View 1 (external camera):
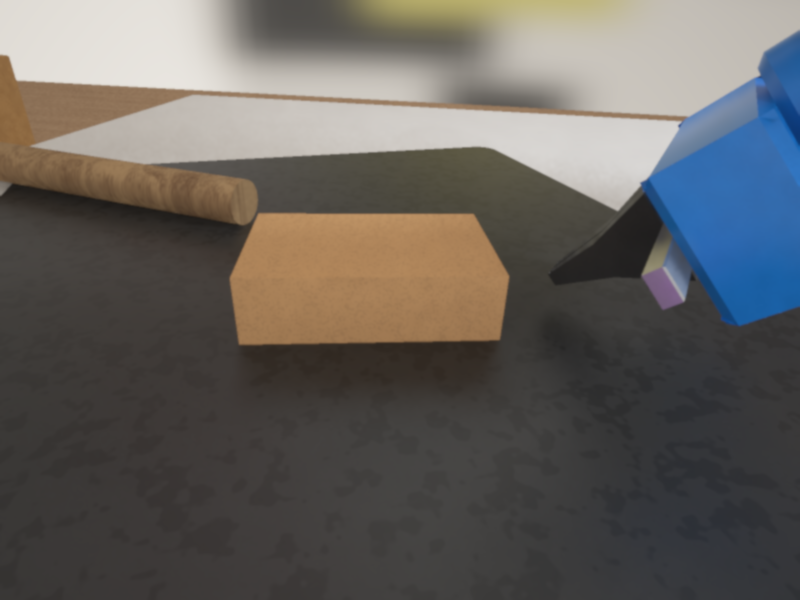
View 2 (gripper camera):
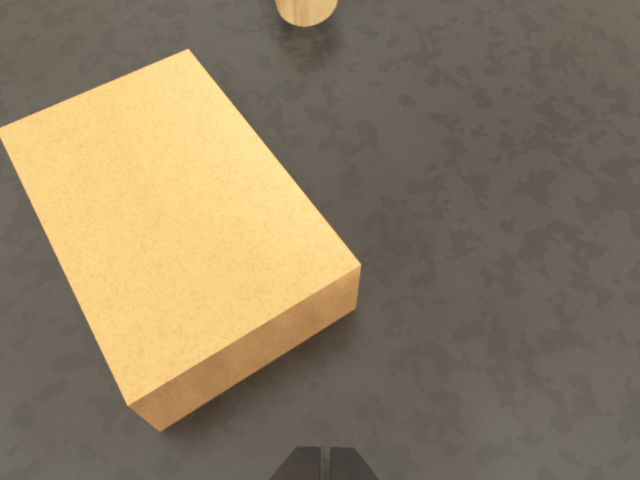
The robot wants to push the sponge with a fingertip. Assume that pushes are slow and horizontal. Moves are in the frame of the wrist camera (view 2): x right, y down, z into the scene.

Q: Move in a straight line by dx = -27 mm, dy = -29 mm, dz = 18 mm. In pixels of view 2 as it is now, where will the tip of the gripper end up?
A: [219, 311]

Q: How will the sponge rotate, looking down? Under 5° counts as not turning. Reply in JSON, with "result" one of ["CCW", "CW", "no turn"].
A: {"result": "no turn"}

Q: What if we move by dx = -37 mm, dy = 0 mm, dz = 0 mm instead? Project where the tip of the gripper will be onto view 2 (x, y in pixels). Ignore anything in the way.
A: [155, 452]

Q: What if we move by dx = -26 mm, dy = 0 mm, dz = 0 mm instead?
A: [206, 455]
